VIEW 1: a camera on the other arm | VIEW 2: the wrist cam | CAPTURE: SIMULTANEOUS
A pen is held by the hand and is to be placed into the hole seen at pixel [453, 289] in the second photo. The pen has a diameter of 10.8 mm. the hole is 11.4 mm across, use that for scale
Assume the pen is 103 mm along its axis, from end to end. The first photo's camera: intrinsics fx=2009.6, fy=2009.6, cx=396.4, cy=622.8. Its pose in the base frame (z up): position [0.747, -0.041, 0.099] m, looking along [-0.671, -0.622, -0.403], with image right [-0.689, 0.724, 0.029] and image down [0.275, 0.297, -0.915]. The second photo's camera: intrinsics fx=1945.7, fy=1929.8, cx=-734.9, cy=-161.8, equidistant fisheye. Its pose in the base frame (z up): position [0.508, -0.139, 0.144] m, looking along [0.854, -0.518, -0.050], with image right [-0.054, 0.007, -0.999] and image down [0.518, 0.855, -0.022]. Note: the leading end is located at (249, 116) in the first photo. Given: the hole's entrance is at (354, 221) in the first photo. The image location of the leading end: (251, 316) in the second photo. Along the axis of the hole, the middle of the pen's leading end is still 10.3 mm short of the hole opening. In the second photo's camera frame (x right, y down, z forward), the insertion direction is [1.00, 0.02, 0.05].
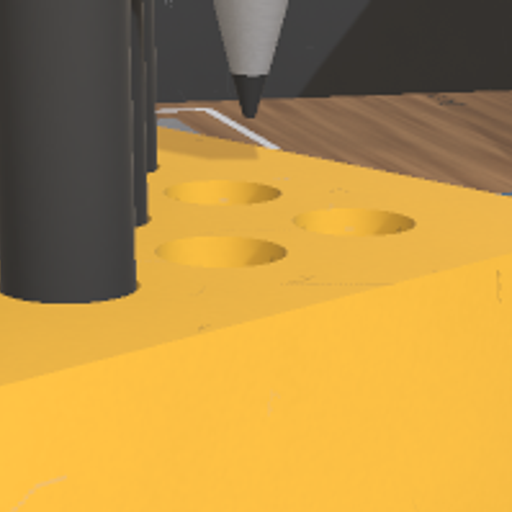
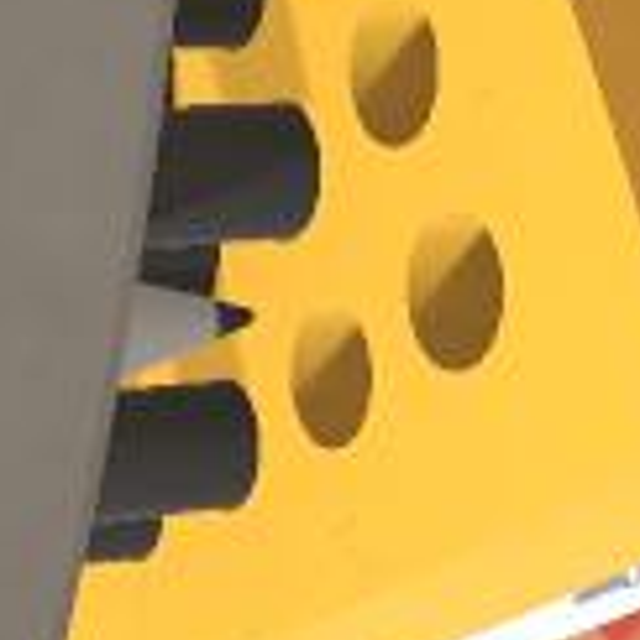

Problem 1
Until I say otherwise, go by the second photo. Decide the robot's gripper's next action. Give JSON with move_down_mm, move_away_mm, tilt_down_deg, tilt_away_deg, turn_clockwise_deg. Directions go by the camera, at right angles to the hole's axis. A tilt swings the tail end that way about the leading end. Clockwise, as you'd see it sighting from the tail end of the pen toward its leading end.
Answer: {"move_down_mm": -0.5, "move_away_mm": -11.0, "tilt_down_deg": -1, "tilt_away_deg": 0, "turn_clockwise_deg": 0}
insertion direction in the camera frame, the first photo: [-0.03, 0.91, 0.40]
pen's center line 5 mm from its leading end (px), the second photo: (192, 322)
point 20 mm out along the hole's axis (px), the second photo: (213, 311)
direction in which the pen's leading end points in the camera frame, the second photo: [1.00, 0.01, 0.06]
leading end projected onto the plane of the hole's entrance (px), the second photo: (365, 306)
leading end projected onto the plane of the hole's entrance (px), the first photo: (249, 233)
